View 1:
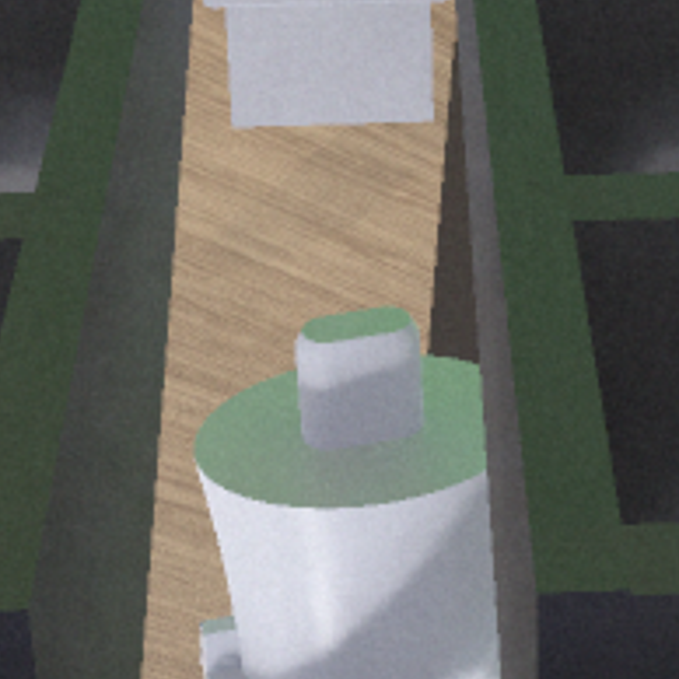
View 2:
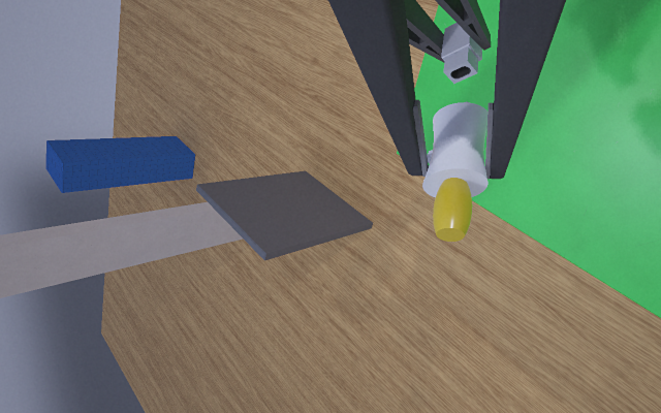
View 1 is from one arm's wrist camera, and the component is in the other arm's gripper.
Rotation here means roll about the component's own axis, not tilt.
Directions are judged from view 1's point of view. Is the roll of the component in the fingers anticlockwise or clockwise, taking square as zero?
clockwise
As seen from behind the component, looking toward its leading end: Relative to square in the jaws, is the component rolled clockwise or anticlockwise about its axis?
anticlockwise
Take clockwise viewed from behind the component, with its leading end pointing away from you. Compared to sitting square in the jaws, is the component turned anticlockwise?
yes
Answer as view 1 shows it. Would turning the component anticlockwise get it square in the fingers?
yes
